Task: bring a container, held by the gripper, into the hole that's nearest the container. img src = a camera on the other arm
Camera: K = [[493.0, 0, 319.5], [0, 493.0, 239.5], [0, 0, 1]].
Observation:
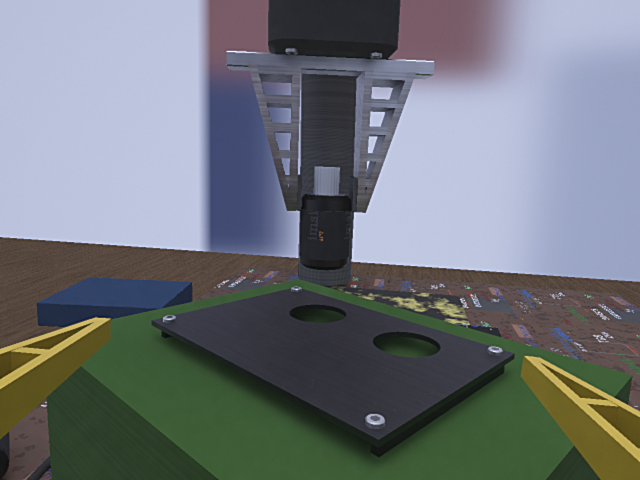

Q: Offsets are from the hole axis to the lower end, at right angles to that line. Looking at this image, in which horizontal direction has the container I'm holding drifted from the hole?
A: To the right.

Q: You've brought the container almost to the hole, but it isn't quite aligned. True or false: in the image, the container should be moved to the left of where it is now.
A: True

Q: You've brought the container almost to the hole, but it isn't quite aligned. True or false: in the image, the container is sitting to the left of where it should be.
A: False
